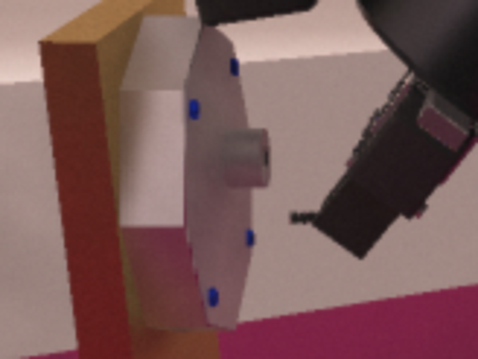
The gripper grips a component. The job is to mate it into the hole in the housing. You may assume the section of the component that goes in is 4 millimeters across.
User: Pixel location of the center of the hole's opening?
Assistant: [265, 157]
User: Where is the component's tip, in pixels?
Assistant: [289, 217]
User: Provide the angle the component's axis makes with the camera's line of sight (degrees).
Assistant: 86 degrees
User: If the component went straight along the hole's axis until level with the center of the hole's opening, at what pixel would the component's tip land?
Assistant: [271, 217]
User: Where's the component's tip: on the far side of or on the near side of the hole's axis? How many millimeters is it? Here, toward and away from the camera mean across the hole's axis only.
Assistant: Hard to tell from this view: probably between 1.0 mm to the far side and 18.0 mm to the far side. I'd look again from closer, or from another side.
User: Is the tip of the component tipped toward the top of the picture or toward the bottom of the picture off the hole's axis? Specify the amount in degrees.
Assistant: Unclear from this view: somewhere between 13 degrees up and 16 degrees down. I'd look again from closer, or from another side.
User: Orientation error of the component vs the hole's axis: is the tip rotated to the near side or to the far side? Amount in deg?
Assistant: Hard to tell from this view: somewhere between 26 degrees to the near side and 19 degrees to the far side. I'd look again from closer, or from another side.
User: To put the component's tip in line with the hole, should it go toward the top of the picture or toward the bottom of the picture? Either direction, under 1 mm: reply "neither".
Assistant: Up
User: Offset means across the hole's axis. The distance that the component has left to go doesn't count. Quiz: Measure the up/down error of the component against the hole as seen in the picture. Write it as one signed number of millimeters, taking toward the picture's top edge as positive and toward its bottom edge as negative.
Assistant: -16.3 mm
